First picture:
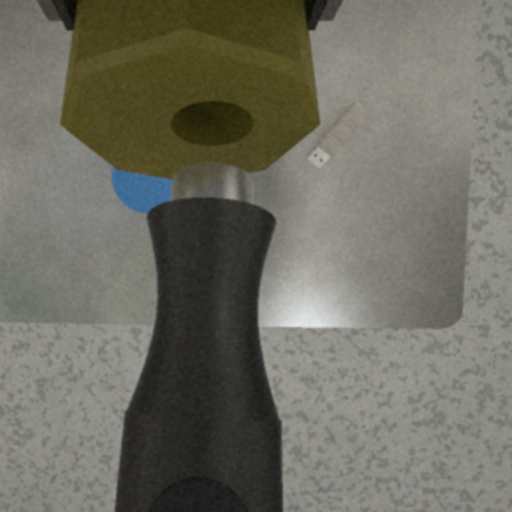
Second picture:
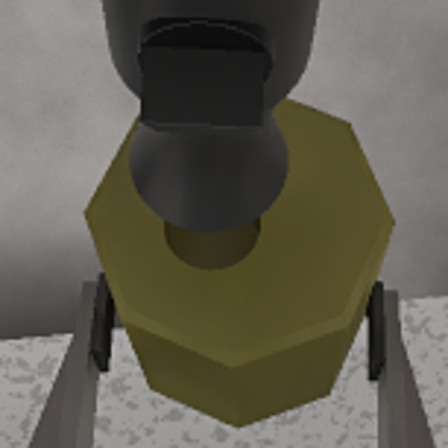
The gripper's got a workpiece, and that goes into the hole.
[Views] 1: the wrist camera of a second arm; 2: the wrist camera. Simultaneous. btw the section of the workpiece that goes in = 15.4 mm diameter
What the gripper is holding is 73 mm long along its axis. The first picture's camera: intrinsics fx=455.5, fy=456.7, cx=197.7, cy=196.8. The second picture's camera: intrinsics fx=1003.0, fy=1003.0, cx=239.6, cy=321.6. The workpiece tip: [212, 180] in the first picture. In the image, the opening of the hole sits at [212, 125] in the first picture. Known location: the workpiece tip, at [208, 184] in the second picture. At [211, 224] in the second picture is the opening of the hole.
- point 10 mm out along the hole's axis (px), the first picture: [212, 171]
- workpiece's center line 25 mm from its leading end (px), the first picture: [207, 314]
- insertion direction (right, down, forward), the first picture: [0.00, -0.92, 0.40]
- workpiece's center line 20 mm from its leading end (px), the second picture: [209, 120]
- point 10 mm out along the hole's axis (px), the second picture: [209, 198]
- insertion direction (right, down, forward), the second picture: [0.02, 0.31, 0.95]
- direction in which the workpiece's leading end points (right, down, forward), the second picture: [-0.03, 0.31, 0.95]
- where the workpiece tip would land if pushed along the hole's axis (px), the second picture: [212, 213]
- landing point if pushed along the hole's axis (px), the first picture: [212, 130]
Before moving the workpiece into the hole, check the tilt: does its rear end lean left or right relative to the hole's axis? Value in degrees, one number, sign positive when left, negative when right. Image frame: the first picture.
3
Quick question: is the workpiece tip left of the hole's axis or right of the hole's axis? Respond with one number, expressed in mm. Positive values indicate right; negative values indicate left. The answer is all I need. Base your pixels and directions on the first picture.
0.0
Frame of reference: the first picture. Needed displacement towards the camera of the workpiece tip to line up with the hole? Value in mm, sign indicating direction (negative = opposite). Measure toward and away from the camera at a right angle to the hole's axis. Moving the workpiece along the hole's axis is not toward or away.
2.1
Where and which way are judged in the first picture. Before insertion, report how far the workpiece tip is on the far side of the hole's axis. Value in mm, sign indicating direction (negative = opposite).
2.1
